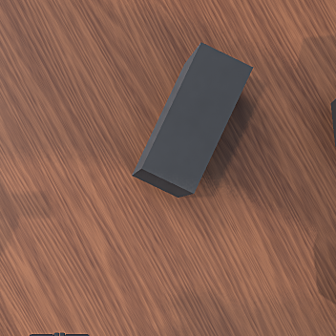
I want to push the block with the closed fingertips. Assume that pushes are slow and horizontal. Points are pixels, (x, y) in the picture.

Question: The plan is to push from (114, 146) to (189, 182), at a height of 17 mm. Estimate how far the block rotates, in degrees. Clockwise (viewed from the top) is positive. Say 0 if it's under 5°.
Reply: -43
